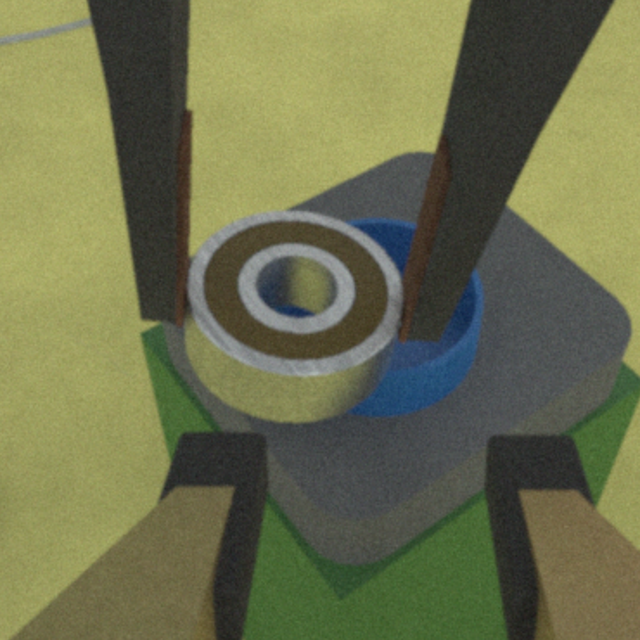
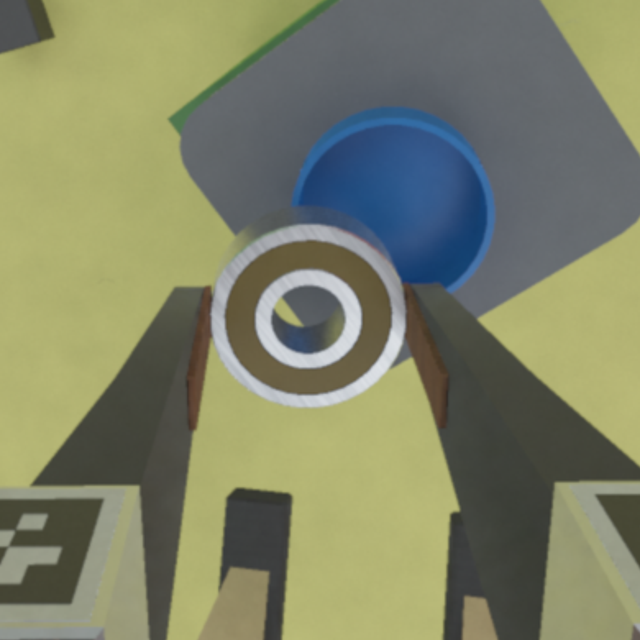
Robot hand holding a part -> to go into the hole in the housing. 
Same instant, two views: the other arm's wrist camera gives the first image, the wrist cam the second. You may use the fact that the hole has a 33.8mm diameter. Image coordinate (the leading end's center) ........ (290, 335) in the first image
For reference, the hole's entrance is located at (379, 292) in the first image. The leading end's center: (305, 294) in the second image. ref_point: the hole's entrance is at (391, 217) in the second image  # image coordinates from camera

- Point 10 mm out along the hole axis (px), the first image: (381, 253)
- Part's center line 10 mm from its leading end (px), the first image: (295, 294)
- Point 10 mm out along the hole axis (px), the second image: (391, 235)
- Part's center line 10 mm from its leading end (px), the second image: (307, 315)
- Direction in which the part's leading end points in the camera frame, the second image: [0.01, -0.29, 0.96]
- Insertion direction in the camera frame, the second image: [0.13, -0.30, 0.94]
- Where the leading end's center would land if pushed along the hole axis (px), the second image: (307, 284)
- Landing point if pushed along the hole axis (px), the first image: (291, 353)
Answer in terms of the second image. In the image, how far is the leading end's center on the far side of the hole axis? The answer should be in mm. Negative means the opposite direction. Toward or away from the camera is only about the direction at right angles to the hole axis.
14.5
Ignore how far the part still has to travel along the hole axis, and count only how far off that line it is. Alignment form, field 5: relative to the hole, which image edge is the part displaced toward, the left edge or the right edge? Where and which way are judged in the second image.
Left edge
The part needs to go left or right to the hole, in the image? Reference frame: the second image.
Right
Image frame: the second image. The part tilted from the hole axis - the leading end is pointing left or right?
Left
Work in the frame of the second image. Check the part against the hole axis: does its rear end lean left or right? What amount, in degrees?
7° right
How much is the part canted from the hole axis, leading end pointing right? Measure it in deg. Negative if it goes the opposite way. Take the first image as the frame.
-7
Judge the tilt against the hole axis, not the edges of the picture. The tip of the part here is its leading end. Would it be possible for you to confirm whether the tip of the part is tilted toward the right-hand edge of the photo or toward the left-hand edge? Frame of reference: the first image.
It is tilted toward the left-hand edge.
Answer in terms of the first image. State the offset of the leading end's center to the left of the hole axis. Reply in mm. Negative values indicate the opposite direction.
15.0
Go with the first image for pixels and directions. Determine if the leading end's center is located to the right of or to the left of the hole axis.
Left
